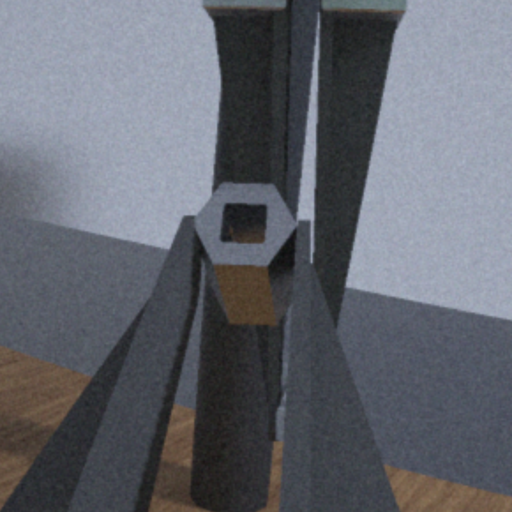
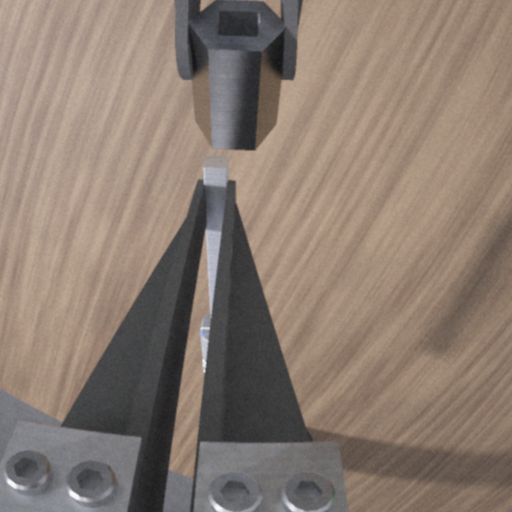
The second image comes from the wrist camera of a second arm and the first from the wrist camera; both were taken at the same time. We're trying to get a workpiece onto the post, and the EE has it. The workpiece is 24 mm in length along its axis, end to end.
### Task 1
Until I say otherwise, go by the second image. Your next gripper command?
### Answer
Tilt the workpiece's rear end 22.9° away from the viewer, pivoting on its leading end. Move the workpiece 4.5 mm to the left and 27.4 mm away from the viewer. Then guide it straight on.
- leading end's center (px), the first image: [256, 288]
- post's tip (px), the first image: [292, 425]
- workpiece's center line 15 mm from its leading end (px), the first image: [248, 249]
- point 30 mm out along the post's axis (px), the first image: [285, 450]
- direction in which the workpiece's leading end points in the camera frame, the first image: [0.01, 0.49, 0.87]
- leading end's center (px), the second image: [235, 123]
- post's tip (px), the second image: [216, 161]
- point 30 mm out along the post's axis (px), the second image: [214, 54]
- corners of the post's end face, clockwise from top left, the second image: [205, 155], [228, 156], [227, 168], [203, 167]
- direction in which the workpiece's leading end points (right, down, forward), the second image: [-0.05, 0.56, 0.83]
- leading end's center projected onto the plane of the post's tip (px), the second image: [235, 223]
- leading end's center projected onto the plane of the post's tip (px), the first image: [265, 291]
